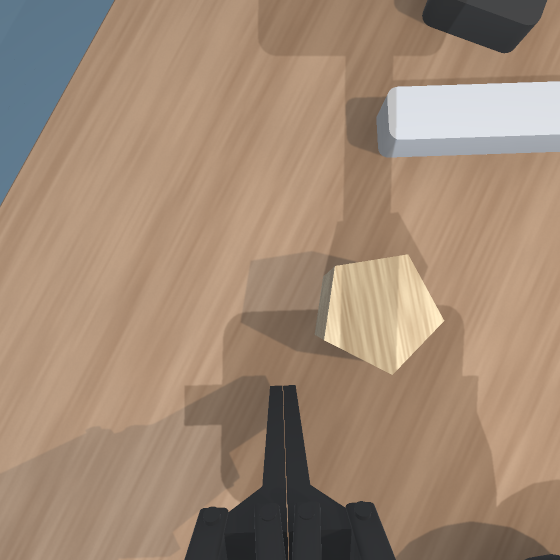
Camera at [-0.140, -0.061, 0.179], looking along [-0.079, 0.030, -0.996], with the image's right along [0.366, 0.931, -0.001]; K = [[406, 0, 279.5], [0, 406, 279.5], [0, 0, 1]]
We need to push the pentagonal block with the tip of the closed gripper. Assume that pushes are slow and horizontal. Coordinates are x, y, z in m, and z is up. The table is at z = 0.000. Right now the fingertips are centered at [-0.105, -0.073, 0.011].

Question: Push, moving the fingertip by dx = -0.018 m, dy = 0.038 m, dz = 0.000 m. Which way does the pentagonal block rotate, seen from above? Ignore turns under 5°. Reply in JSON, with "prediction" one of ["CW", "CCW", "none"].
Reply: {"prediction": "none"}

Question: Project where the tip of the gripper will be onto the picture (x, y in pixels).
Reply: [354, 327]

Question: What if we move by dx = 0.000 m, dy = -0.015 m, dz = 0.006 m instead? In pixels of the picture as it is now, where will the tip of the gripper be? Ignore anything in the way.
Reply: [247, 421]

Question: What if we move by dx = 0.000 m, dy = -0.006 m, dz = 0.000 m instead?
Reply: [270, 409]
